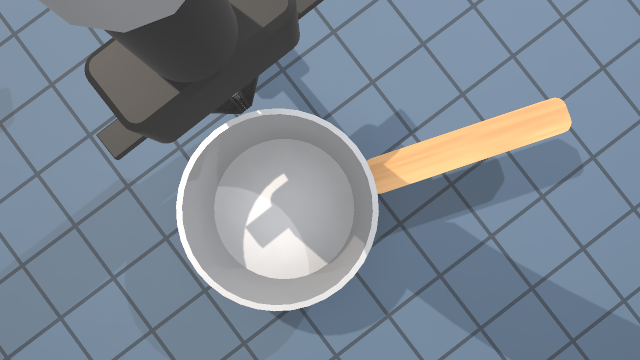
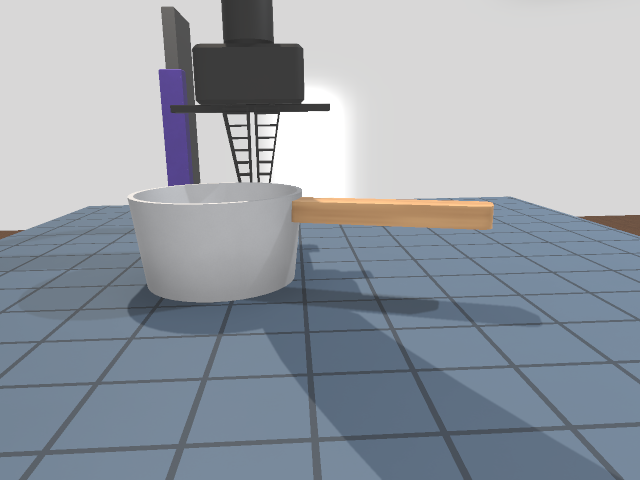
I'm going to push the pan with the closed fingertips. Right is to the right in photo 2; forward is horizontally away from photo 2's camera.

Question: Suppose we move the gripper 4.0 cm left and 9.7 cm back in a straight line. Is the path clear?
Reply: No.
